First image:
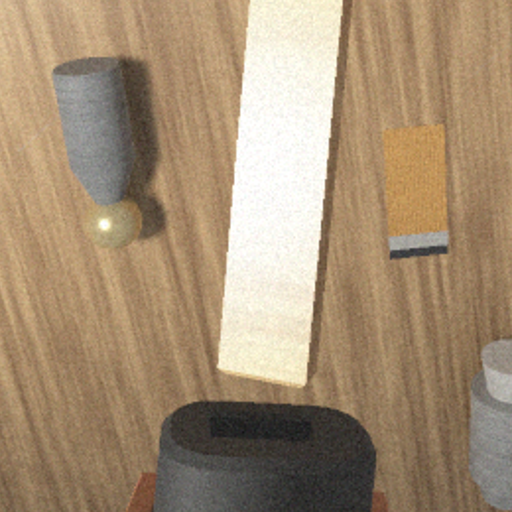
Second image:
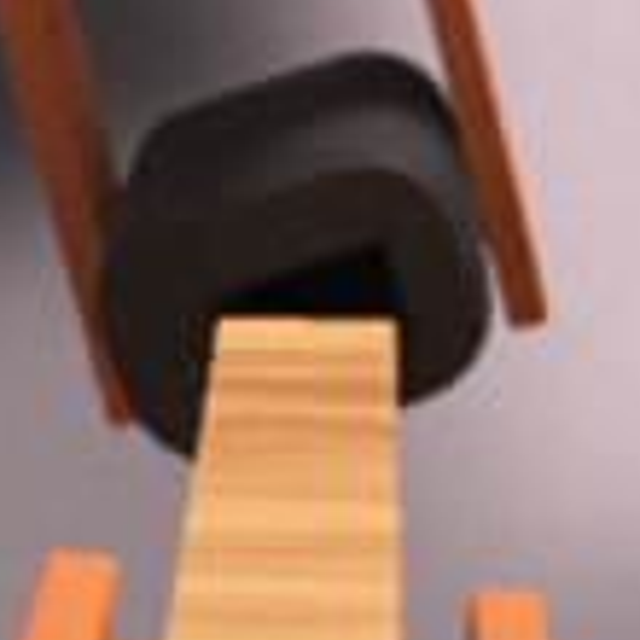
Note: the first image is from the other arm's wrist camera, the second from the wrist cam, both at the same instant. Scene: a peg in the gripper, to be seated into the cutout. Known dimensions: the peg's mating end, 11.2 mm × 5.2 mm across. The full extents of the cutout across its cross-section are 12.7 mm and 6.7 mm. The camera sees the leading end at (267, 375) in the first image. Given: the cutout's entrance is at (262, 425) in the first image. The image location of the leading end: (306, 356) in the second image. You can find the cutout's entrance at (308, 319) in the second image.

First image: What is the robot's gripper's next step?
Roll the peg 21° counterclockwise, as seen from its back end. Then push it straight in.
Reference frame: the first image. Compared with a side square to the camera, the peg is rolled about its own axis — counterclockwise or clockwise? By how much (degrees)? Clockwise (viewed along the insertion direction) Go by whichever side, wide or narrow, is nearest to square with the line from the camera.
clockwise, 16°
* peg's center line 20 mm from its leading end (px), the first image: (281, 216)
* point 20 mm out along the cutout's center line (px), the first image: (277, 266)
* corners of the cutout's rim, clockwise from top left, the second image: (202, 303), (381, 242), (413, 334), (235, 395)
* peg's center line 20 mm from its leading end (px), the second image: (297, 485)
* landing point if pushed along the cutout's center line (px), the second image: (308, 320)
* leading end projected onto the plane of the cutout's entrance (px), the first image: (262, 425)
